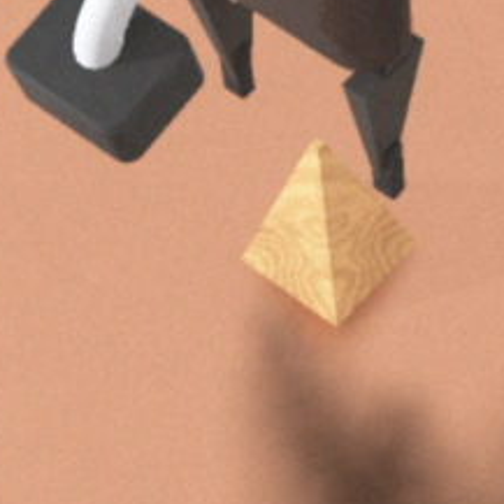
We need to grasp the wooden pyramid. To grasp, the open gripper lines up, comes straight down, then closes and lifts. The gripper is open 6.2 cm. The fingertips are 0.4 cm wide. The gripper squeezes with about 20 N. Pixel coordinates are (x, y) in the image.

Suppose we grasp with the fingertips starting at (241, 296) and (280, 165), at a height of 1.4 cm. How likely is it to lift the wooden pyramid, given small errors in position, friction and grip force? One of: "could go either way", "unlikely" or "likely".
unlikely
